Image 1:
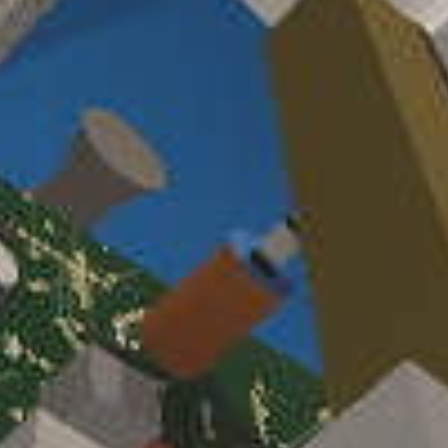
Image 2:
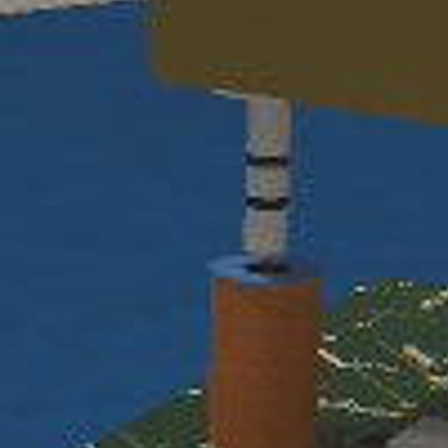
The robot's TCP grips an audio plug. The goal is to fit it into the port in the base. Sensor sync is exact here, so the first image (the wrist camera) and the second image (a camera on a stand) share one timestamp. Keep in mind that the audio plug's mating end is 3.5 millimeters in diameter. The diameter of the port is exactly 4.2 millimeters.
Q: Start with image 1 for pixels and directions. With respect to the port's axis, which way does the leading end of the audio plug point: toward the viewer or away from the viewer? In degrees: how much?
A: 0 degrees

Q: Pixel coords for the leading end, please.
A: (268, 254)

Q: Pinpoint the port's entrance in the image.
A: (262, 263)

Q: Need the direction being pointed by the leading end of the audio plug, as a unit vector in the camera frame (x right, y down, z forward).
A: [-0.67, 0.70, 0.24]

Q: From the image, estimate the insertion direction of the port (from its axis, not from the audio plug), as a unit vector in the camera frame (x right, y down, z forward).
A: [-0.67, 0.70, 0.24]

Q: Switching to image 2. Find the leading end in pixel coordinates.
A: (265, 254)

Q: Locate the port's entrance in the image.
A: (266, 268)

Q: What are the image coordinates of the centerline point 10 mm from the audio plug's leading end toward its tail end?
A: (268, 136)

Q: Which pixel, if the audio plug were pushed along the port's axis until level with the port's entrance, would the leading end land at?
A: (264, 269)

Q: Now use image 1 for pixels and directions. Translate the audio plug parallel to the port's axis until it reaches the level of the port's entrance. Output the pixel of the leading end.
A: (260, 262)
